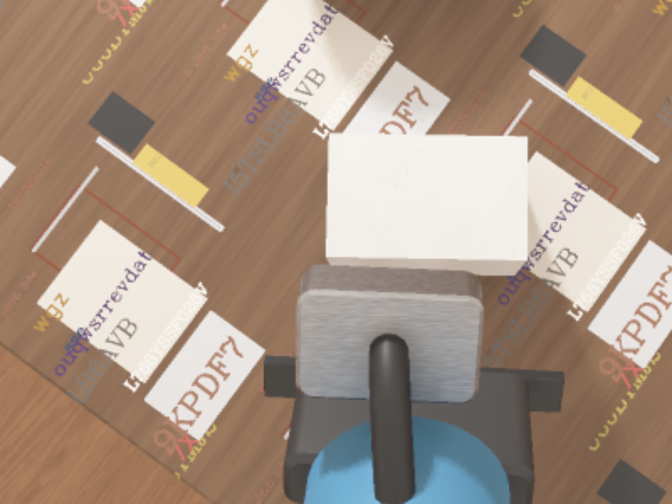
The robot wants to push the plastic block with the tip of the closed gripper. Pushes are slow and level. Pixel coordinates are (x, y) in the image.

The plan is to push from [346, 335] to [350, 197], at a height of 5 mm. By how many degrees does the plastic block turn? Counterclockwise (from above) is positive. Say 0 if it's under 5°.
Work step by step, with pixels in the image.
In the image, it goes mostly up.
The center of mass is at [426, 208]. Projected to the push's height, it's at [425, 217].
The push's line passes left of the center of mass.
Pushing up, left of the center of mass, turns it clockwise.
Answer: -34
